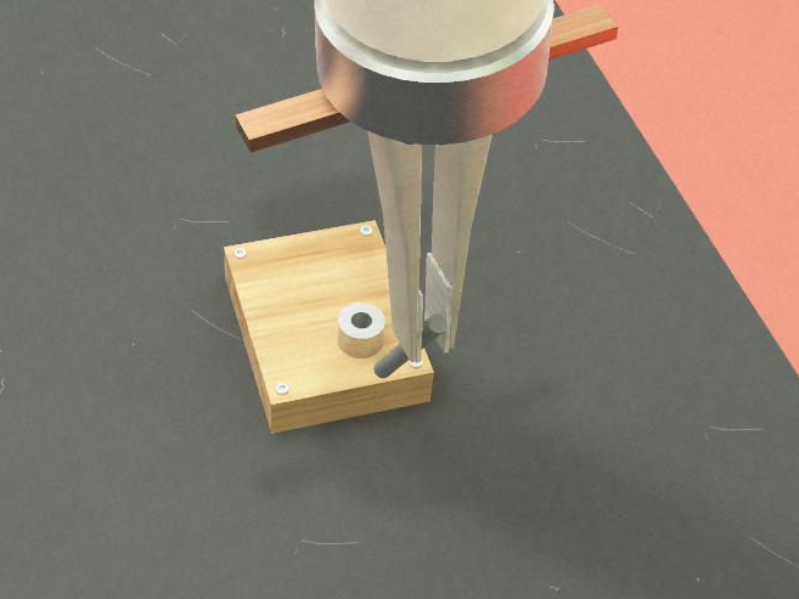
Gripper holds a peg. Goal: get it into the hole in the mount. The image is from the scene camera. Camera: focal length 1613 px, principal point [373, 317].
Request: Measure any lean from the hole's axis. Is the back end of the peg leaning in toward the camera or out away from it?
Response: toward
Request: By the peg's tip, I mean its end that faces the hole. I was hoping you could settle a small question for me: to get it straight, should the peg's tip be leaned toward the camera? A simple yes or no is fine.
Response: Yes
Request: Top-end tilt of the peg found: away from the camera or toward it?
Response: The top end is tilted 20° toward the camera.
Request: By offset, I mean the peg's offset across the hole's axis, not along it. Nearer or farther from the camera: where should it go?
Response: farther
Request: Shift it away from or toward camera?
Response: Away
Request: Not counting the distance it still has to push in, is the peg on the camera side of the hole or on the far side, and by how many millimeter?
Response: On the camera side, 27 mm.
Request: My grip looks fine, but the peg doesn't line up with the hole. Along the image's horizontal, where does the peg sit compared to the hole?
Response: To the right of it.
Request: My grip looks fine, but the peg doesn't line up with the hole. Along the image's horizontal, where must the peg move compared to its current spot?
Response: To the left of it.
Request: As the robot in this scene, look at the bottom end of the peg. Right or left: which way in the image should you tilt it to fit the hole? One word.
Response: right
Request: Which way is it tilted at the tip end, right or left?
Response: left
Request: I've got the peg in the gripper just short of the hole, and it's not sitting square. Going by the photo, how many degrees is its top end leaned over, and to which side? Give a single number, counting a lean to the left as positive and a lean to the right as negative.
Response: -17°
